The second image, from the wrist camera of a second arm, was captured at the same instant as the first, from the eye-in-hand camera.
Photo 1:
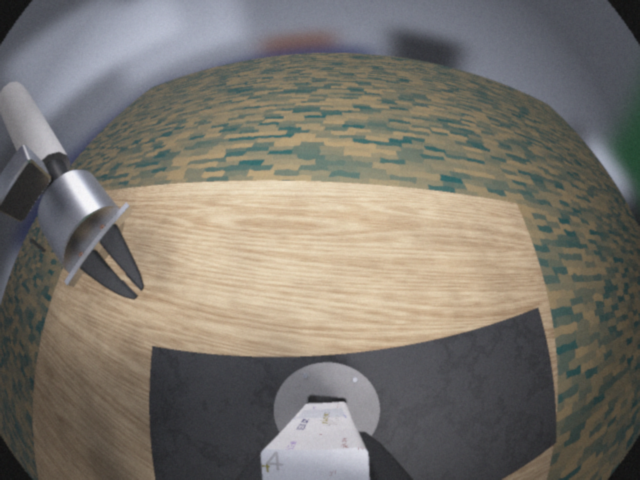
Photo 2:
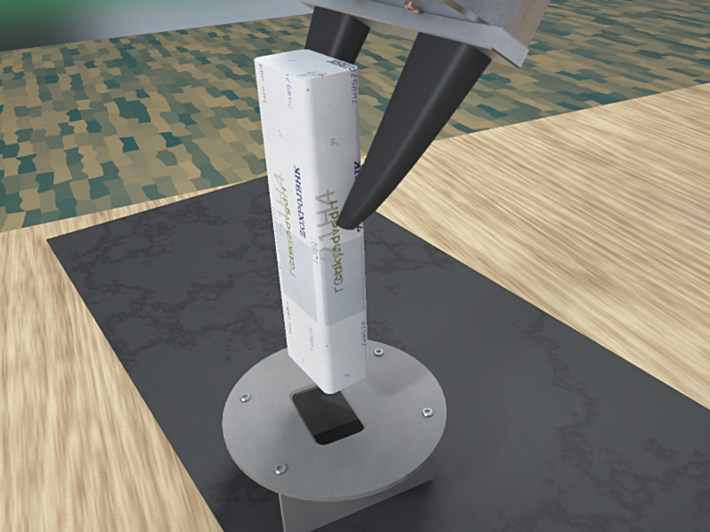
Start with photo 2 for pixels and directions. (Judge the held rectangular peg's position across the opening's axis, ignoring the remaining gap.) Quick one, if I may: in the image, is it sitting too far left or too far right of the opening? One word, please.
right

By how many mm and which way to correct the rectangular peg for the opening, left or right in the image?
1.7 mm left

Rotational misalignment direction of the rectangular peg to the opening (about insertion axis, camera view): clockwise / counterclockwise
counterclockwise

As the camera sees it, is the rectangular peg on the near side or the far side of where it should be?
the far side
